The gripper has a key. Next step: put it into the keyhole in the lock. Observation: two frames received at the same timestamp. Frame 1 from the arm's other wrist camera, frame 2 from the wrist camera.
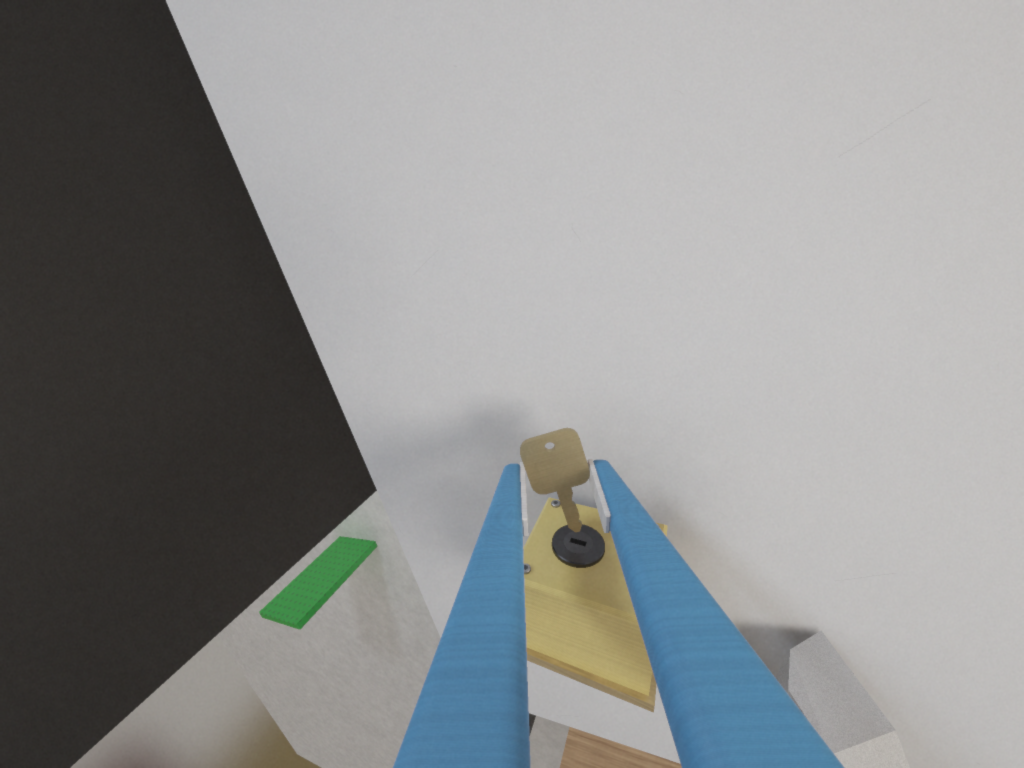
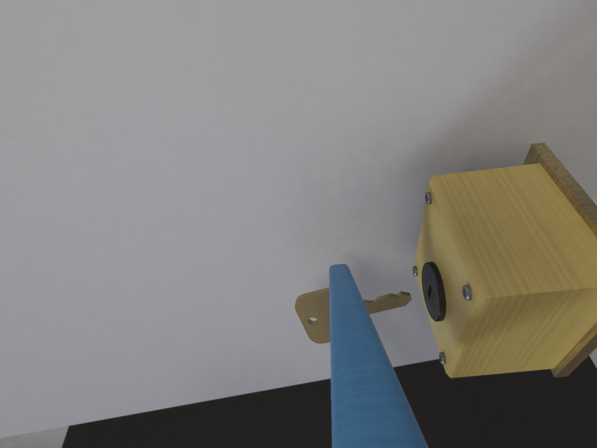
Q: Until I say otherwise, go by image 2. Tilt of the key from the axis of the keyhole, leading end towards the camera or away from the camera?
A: Towards
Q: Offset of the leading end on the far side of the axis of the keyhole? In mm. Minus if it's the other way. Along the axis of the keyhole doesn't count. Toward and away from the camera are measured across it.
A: -0.5
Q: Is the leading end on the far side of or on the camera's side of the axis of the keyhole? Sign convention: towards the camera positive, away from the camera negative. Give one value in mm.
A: 0.5
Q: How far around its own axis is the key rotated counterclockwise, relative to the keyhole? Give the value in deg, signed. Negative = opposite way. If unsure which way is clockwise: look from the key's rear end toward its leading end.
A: 23
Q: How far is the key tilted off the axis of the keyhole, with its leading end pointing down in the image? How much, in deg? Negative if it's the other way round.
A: -7
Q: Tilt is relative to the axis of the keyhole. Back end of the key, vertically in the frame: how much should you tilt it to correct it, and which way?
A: 7°, up
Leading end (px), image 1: (577, 530)
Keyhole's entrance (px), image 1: (578, 542)
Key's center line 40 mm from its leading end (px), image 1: (549, 444)
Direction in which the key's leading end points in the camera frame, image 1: [0.31, 0.92, 0.25]
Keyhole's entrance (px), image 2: (429, 291)
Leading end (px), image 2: (410, 296)
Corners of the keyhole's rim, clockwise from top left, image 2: (430, 283), (432, 289), (429, 299), (427, 293)
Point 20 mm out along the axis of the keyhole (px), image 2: (376, 297)
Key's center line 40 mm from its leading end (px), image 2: (312, 319)
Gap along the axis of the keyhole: 7.4 mm
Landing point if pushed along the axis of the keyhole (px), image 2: (430, 294)
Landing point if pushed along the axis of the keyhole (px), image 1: (577, 543)
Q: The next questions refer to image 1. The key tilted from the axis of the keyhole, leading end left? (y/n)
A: No
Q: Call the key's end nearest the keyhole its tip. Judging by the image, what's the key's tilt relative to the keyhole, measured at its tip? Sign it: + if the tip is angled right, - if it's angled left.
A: 16°
